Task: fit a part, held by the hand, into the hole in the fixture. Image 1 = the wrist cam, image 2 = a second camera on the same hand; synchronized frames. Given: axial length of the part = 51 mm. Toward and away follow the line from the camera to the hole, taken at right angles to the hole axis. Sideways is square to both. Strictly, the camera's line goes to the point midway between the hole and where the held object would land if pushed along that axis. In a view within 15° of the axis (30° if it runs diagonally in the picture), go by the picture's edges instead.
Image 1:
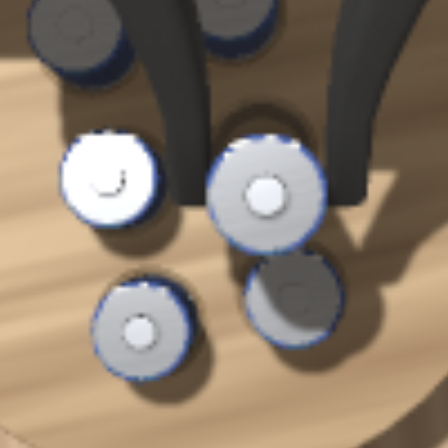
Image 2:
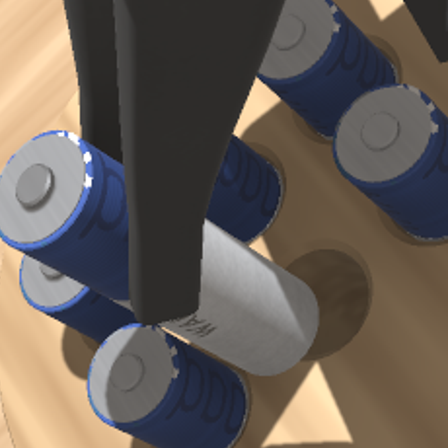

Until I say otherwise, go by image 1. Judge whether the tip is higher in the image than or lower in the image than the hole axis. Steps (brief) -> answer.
Tip at (272, 189), hole at (261, 151)
Gap along the axis ≈ 2.4 mm
Pushed straight in, it lands at (272, 189)
Its miss has a component of 38.1 px toward the bottom of the picture
Scale that way ≈ 6.47 px/mm
Offset = 38.1 / 6.47 = 5.9 mm
Answer: Lower
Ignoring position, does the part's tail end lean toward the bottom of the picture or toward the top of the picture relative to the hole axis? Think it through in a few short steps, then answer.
Tip at (272, 189)
50 mm back along its center line: (266, 195)
If it were straight, that would be at (273, 177)
The difference has a component of 17.3 px toward the bottom of the picture
At about 8.61 px/mm, that's 17.3 / 8.61 = 2.0 mm
Its tail end leans asin(2.0 / 50) = 2° that way, so its tip points toward the top of the picture
Answer: Down
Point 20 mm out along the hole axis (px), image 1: (261, 143)
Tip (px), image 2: (274, 325)
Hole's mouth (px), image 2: (313, 298)
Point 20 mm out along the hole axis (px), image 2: (240, 247)
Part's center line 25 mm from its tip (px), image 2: (168, 263)
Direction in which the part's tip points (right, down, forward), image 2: [0.59, 0.35, 0.73]
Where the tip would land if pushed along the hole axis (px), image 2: (282, 331)
